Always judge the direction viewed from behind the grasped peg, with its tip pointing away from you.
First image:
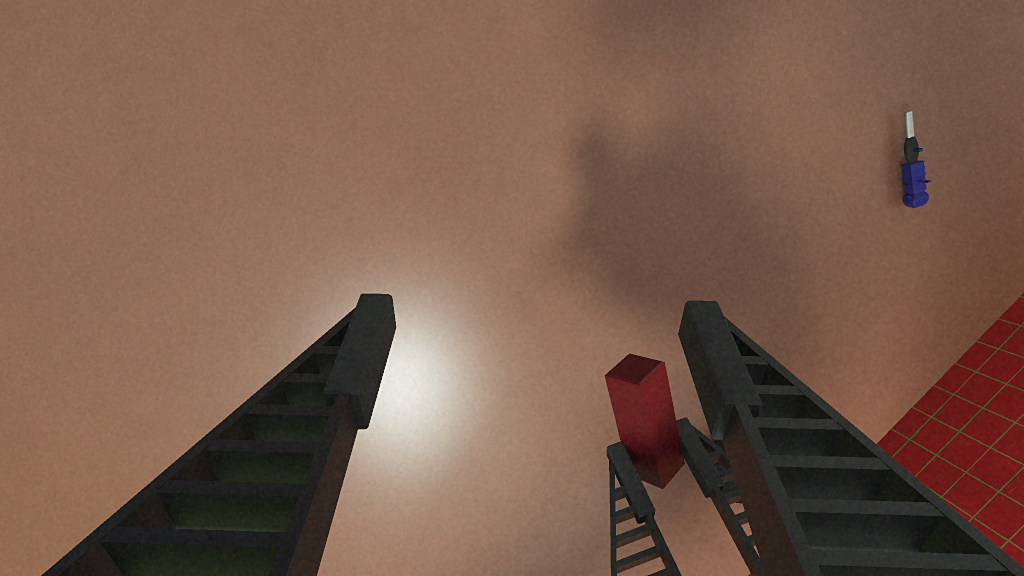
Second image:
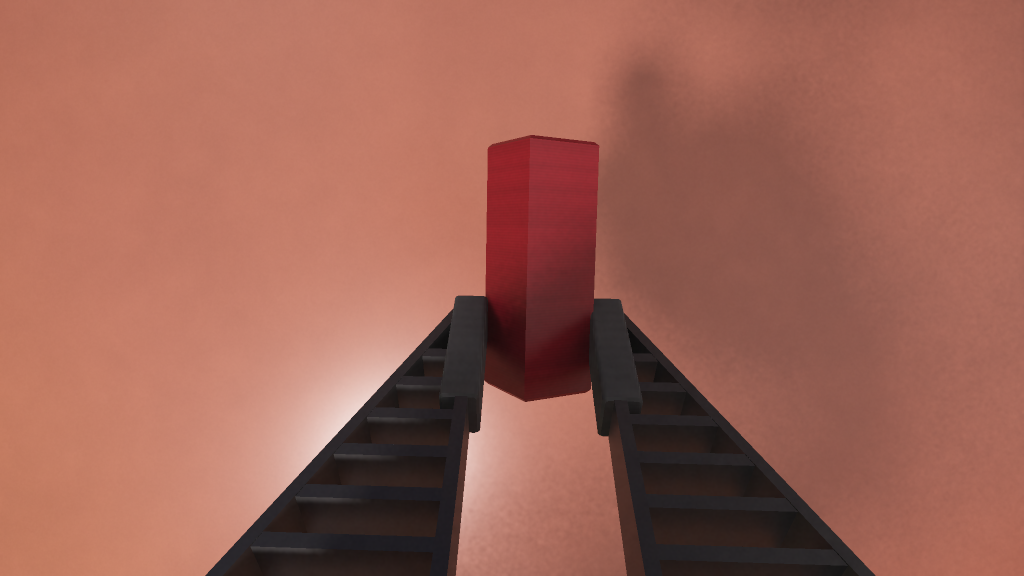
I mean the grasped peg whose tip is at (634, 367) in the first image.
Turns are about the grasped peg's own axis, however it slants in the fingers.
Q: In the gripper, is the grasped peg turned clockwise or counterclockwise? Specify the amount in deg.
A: clockwise, 31.7 degrees
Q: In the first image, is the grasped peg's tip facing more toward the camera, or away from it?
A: toward
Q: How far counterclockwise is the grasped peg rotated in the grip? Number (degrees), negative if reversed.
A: -31.7
